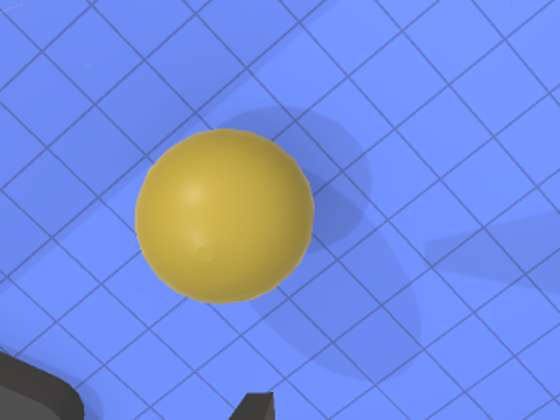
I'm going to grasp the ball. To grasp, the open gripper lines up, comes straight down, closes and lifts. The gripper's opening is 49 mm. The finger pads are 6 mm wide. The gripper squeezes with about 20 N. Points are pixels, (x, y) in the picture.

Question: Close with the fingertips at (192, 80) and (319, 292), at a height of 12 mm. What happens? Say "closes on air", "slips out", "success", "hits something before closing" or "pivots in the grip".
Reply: success
